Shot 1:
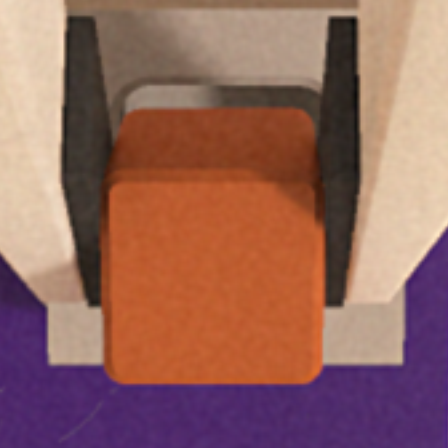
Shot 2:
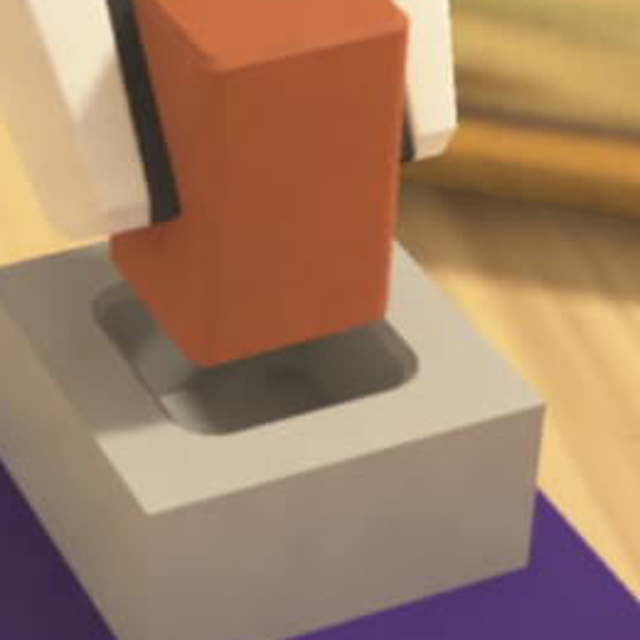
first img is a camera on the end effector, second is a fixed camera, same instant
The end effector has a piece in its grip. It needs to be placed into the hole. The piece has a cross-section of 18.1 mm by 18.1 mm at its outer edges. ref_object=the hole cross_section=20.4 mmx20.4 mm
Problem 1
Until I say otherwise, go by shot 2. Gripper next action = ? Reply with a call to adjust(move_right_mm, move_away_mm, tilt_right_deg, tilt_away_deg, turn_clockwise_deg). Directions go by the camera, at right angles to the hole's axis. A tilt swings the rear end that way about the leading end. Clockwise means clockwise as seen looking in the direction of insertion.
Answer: adjust(0.7, 0.2, 0, 0, 0)

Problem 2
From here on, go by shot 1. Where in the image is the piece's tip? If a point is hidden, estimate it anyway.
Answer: (217, 200)

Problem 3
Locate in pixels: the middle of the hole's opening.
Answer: (225, 191)

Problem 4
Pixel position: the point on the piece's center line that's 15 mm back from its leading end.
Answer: (215, 239)

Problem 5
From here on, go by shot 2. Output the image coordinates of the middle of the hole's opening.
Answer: (252, 335)

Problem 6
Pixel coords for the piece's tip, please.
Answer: (246, 289)

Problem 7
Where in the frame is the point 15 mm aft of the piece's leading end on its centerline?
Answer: (252, 136)

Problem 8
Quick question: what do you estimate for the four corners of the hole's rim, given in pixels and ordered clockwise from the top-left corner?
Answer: (91, 297), (305, 243), (420, 373), (194, 435)

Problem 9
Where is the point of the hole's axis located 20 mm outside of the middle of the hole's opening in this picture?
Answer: (261, 132)

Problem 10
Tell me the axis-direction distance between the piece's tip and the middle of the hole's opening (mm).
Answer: 5

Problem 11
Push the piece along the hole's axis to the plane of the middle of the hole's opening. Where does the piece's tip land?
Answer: (244, 336)

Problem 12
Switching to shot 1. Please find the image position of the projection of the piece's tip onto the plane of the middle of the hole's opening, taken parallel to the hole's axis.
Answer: (218, 189)
